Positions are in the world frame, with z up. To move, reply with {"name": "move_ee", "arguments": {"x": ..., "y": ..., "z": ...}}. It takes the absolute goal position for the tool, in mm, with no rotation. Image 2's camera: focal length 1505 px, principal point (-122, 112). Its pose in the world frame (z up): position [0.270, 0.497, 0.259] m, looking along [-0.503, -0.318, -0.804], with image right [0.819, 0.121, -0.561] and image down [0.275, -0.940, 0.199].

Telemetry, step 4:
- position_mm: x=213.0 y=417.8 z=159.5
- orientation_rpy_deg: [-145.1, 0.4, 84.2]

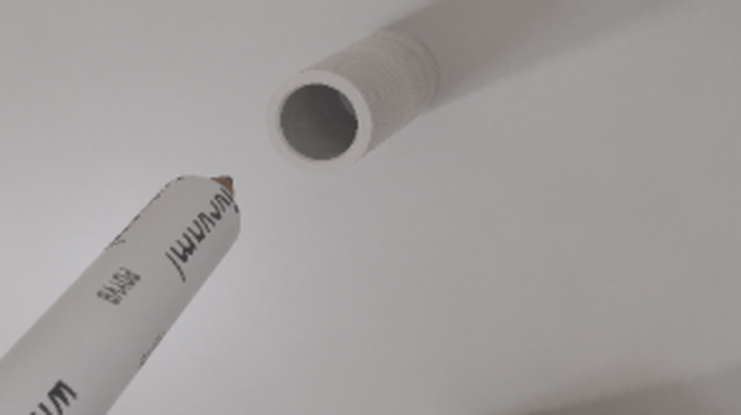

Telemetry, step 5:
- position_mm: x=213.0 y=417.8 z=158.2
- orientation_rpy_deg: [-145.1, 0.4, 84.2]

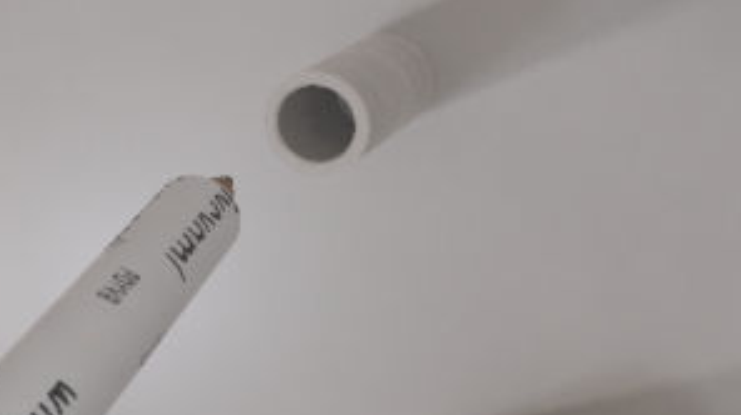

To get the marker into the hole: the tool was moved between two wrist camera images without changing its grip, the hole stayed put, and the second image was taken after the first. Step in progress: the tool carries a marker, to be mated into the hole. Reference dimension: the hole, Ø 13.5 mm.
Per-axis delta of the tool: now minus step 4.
x=0.0 y=0.0 z=-1.3
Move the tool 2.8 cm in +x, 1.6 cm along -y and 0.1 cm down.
{"name": "move_ee", "arguments": {"x": 241.0, "y": 401.8, "z": 157.2}}
